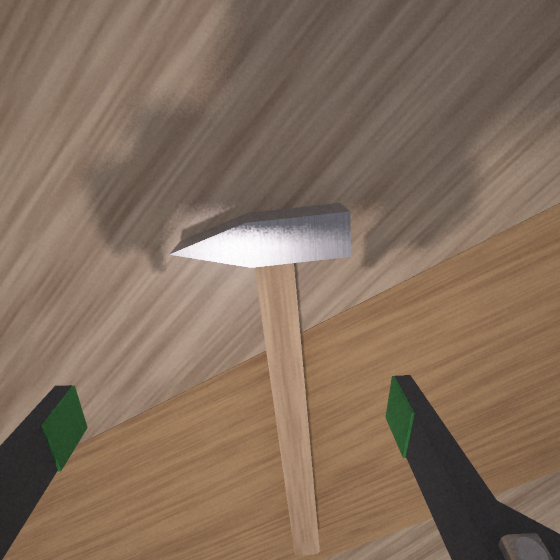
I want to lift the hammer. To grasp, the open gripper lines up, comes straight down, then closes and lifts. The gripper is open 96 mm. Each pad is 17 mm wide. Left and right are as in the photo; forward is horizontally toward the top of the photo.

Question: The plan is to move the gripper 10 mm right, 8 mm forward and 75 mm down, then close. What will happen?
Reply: It's held firmly, and lifts cleanly.

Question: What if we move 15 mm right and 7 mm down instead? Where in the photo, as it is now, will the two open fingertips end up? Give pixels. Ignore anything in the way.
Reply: [140, 389] and [425, 380]

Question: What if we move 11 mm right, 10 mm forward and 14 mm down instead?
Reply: [129, 351] and [409, 344]
